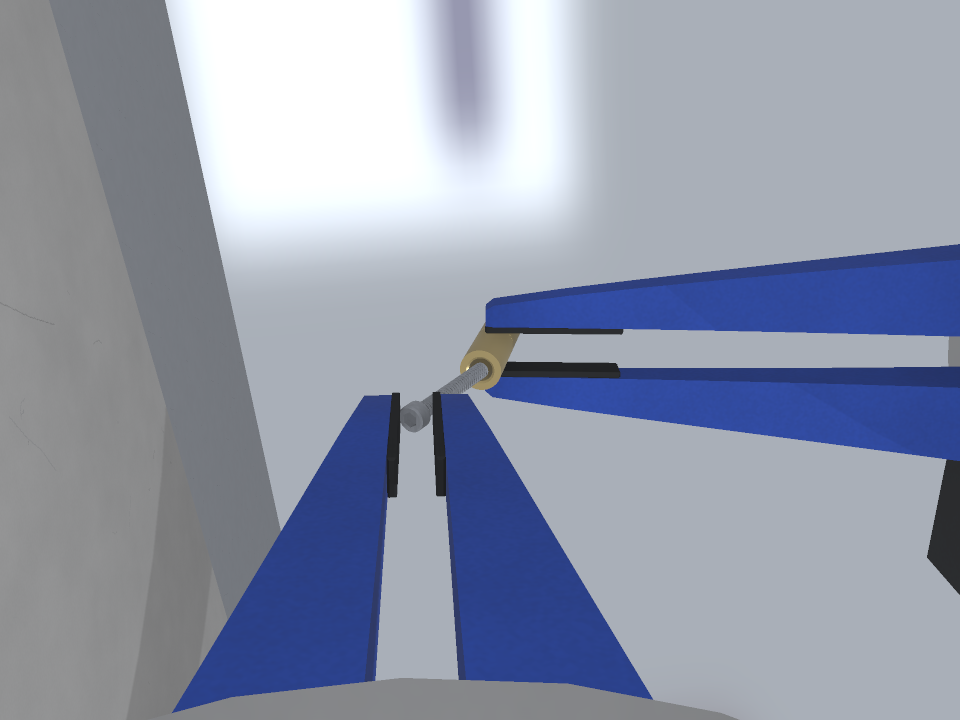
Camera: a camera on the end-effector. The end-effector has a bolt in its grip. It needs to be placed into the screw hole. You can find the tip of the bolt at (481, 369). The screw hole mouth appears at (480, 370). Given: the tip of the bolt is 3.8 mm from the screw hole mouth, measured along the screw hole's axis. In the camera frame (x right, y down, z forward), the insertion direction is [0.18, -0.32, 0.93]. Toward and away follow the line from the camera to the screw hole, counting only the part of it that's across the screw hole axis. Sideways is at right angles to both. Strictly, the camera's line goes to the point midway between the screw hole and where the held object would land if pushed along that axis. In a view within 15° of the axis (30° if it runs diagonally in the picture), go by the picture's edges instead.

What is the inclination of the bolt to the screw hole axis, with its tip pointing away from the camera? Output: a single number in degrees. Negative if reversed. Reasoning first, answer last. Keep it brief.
Tip at (481, 369)
20 mm back along its center line: (423, 410)
If it were straight, that would be at (460, 410)
The difference has a component of 20.6 px further from the camera
At about 5.5 px/mm, that's 20.6 / 5.5 = 3.7 mm
Its rear end leans asin(3.7 / 20) = 11° that way, so its tip points nearer to the camera
Answer: -11
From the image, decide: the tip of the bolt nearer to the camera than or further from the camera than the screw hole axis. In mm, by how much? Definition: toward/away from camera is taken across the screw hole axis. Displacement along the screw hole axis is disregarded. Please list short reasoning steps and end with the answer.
Tip at (481, 369), screw hole at (480, 370)
Gap along the axis ≈ 3.8 mm
Pushed straight in, it lands at (485, 363)
Its miss has a component of 8.6 px nearer to the camera
Scale that way ≈ 4.91 px/mm
Offset = 8.6 / 4.91 = 1.8 mm
Answer: 1.8 mm nearer
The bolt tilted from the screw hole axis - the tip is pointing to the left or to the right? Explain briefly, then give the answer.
Tip at (481, 369)
20 mm back along its center line: (423, 410)
If it were straight, that would be at (460, 410)
The difference has a component of 33.2 px to the left
At about 6.08 px/mm, that's 33.2 / 6.08 = 5.5 mm
Its rear end leans asin(5.5 / 20) = 16° that way, so its tip points to the right
Answer: Right
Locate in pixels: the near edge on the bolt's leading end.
(484, 363)
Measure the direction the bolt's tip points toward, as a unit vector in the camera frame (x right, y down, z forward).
[0.49, -0.33, 0.81]
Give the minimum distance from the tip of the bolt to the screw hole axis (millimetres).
1.8
